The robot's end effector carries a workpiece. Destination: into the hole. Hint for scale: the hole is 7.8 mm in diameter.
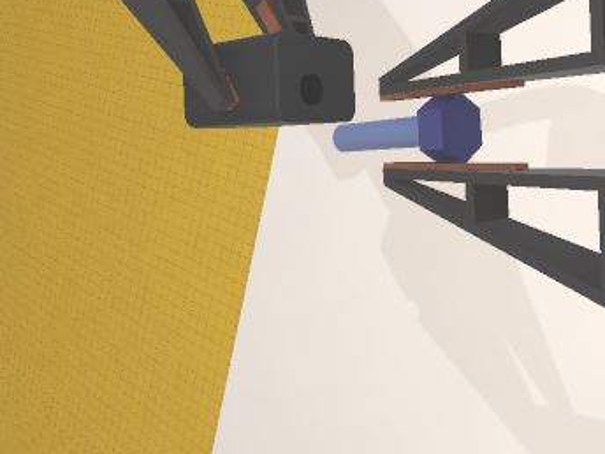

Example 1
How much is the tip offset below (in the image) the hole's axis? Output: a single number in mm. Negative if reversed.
11.6

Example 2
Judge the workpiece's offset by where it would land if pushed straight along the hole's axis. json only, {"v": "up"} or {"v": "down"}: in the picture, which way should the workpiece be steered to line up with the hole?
{"v": "up"}

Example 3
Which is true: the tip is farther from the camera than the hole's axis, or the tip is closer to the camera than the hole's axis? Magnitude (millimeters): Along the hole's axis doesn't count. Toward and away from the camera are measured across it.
Farther, 1.6 mm

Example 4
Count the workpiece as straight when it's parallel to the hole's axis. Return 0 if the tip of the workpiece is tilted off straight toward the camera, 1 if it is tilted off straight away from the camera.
1

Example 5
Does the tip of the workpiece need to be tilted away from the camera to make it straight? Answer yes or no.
no
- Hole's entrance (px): [311, 89]
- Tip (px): [343, 138]
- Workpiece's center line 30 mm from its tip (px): [445, 129]
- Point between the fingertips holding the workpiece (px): [388, 131]
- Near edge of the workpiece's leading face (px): [332, 139]
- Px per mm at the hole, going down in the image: 4.4
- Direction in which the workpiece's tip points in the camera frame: [-0.71, 0.05, 0.70]
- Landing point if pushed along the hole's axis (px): [320, 139]
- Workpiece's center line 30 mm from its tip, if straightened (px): [457, 133]
